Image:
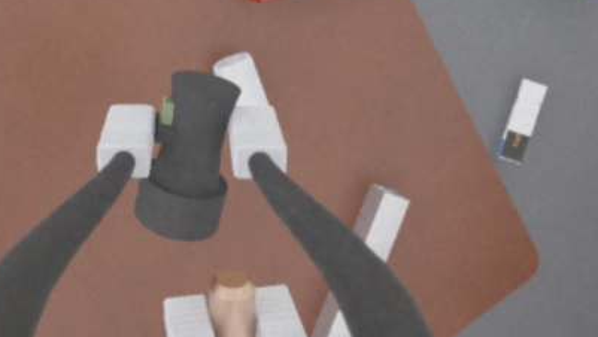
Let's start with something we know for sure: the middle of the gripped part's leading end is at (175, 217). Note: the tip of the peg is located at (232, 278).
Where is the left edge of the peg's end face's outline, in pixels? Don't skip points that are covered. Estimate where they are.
(216, 278)

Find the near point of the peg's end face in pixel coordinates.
(233, 288)

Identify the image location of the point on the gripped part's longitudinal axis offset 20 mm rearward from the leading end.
(192, 146)

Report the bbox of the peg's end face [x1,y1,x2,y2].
[216, 269, 247, 288]

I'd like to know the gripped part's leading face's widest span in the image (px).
86 px

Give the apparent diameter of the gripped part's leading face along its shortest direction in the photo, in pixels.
43 px

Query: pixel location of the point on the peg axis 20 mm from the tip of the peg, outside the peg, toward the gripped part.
(232, 210)

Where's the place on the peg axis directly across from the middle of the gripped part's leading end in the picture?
(232, 217)

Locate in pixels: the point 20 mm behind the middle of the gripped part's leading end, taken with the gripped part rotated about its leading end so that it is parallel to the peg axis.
(173, 145)

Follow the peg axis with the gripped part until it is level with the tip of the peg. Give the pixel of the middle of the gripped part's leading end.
(177, 278)

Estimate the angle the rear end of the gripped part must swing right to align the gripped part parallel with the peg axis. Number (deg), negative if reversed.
-13

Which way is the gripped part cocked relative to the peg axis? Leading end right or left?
Left

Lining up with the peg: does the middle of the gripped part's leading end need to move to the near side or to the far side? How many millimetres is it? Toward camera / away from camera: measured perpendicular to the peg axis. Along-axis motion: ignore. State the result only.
0 mm

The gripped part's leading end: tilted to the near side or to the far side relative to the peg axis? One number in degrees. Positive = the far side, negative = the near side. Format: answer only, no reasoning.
-1
